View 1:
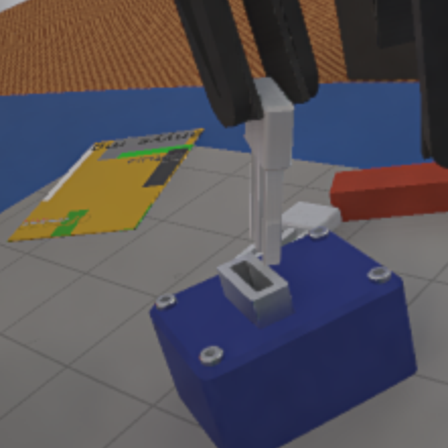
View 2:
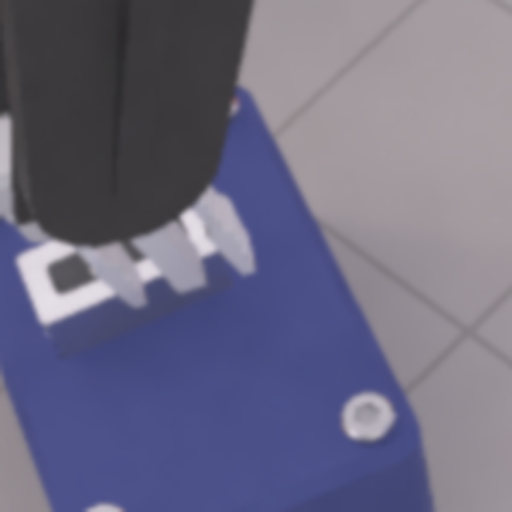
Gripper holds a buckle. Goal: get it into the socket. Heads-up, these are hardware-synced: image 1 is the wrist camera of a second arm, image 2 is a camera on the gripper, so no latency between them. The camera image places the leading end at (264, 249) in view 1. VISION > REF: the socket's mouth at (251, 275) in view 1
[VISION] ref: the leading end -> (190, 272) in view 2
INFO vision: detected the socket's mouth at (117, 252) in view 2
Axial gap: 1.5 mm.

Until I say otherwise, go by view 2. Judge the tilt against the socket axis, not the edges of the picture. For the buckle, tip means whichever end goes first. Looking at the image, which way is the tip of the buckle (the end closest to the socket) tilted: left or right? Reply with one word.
right
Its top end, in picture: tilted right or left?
left
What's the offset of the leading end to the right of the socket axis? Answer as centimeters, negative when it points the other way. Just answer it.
0.74
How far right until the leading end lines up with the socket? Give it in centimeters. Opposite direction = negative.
-0.74
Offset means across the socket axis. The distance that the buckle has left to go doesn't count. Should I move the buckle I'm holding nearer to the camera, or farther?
I should move it farther.
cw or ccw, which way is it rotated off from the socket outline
cw
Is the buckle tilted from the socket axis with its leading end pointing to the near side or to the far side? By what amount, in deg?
far side, 11.1°
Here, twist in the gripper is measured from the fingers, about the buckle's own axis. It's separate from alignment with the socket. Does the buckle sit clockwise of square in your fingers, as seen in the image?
Yes
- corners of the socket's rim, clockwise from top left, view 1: (228, 267), (246, 259), (275, 284), (256, 292)
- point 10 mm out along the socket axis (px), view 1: (242, 243)
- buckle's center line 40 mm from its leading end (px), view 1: (268, 115)
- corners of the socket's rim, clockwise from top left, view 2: (43, 265), (176, 207), (192, 240), (56, 298)
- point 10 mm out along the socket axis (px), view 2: (98, 207)
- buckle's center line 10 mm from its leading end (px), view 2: (167, 245)
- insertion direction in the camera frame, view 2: [0.26, 0.44, 0.86]
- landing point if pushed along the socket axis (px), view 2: (192, 278)
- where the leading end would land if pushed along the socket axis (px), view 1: (265, 254)
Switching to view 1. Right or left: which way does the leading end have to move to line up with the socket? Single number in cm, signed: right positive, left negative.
-0.52
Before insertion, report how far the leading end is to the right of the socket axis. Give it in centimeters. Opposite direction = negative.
0.52
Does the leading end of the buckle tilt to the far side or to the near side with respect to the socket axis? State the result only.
far side
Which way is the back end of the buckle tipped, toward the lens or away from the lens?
Toward the lens
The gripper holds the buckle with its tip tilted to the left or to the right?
The tip is tilted to the left.
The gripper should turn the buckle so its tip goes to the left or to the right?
So the tip goes to the right.
